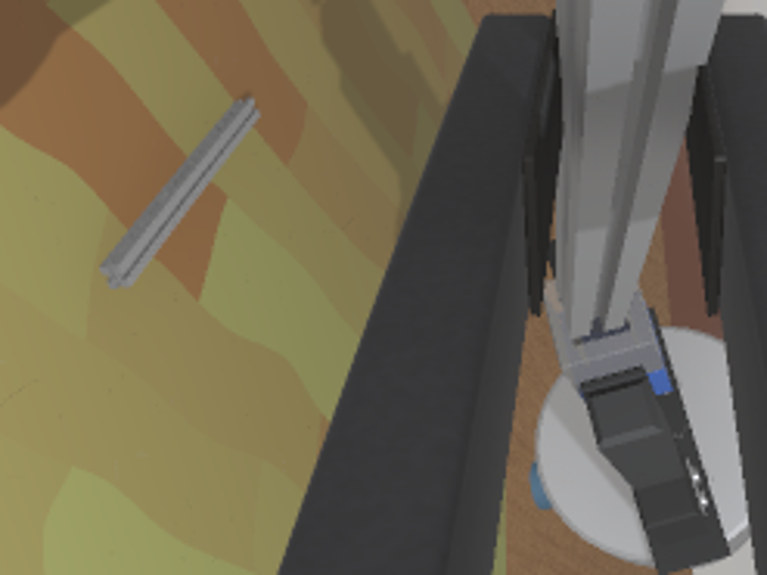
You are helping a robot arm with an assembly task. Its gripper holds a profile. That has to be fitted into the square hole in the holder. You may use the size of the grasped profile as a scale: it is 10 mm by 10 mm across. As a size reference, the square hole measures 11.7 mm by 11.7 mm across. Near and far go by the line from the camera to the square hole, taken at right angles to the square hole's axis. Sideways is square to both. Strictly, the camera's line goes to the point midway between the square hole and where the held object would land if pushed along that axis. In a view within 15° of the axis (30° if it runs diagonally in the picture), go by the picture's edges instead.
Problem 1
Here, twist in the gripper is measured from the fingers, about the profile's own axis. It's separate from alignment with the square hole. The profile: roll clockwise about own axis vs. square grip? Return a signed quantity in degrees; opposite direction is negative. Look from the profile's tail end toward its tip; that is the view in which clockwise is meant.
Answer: -15
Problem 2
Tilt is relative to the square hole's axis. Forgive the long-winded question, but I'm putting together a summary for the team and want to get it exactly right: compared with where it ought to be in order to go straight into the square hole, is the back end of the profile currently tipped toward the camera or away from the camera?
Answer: Toward
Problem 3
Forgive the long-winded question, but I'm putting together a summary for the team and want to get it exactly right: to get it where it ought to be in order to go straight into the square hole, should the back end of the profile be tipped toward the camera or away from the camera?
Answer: Away
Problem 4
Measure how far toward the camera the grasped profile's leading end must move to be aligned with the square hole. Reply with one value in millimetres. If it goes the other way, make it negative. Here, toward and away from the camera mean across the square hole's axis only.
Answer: -4.8
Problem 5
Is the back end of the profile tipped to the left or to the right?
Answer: right
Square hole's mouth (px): (595, 311)
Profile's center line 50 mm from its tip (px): (600, 233)
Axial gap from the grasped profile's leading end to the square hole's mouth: 16.8 mm
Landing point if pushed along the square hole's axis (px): (603, 333)
